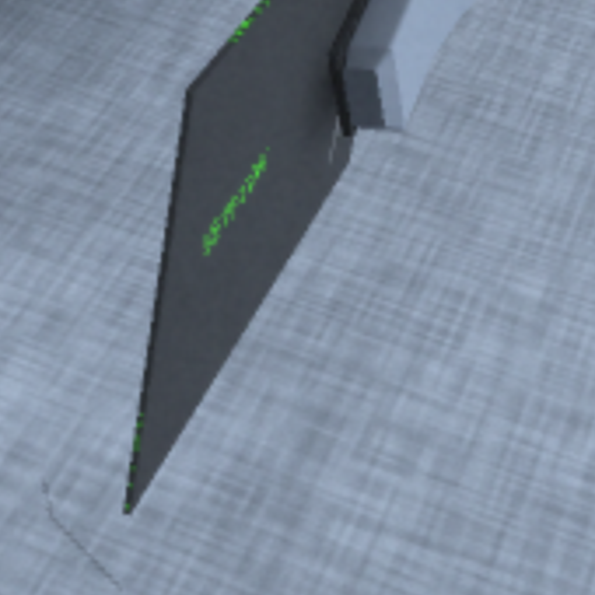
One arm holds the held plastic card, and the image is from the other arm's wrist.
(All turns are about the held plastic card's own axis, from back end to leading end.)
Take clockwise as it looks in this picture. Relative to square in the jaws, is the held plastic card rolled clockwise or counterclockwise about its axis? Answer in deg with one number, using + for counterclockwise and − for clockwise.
-15
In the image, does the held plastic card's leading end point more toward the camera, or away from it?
Toward
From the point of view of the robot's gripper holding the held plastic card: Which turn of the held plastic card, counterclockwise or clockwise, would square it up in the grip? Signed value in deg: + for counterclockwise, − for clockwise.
-15
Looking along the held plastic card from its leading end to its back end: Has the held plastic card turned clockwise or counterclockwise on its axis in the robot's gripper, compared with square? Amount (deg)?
Clockwise, 15 deg
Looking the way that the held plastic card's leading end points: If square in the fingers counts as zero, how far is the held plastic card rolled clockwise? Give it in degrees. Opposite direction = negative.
-15
